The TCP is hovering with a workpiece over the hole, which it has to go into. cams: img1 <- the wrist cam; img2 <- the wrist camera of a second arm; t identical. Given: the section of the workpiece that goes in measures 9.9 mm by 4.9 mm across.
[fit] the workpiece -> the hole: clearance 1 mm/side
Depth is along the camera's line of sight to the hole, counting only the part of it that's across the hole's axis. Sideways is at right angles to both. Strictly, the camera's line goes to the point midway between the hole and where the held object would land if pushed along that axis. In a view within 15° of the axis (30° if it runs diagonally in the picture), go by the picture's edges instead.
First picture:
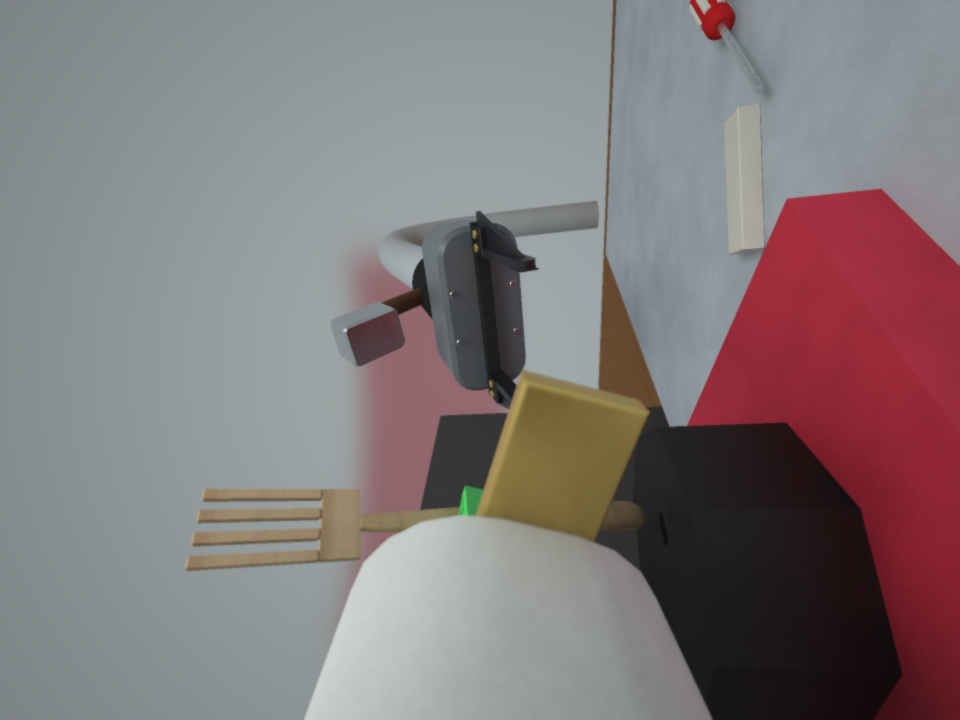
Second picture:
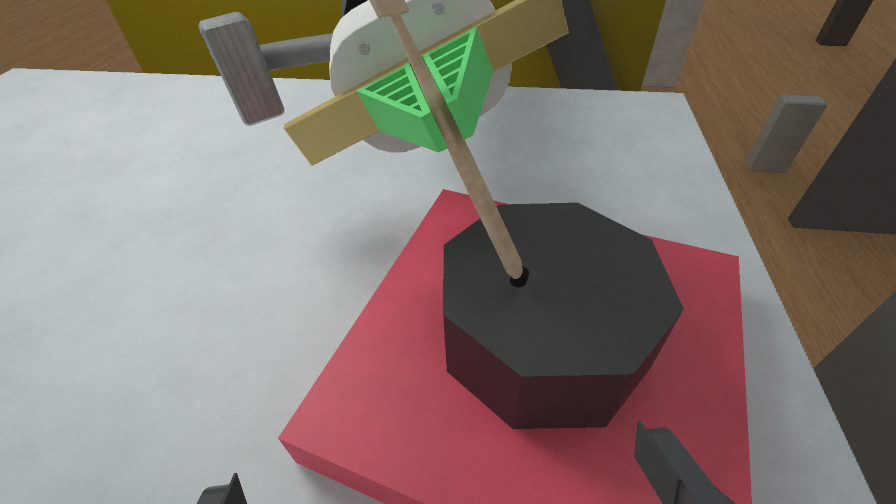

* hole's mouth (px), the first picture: (663, 528)
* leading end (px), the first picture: (641, 514)
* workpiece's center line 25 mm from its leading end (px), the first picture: (586, 516)
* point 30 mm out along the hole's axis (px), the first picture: (577, 528)
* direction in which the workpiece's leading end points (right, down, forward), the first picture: [0.90, 0.13, 0.41]
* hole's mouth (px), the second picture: (519, 276)
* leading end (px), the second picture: (518, 274)
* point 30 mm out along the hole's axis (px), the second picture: (526, 222)
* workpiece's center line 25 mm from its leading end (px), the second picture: (492, 219)
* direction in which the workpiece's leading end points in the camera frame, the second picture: [0.44, 0.84, 0.32]
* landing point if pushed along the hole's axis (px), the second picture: (516, 285)
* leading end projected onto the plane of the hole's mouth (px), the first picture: (660, 514)
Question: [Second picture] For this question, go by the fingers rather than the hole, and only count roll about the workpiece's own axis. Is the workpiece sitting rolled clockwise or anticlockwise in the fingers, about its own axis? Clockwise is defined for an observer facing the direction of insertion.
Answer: clockwise
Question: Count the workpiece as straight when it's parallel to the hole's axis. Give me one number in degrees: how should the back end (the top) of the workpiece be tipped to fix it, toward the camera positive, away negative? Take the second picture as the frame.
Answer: +19.5°
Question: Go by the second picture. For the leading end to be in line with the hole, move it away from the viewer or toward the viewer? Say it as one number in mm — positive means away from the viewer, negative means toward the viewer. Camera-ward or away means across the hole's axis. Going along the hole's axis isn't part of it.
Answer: 5.1
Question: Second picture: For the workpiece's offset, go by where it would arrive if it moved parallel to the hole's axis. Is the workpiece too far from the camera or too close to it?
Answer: Too close to the camera, by 5.1 mm.
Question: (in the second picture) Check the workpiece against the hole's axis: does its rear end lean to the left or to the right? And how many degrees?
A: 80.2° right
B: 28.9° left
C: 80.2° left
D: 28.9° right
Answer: B
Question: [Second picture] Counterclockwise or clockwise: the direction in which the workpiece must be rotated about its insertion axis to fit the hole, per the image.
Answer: clockwise
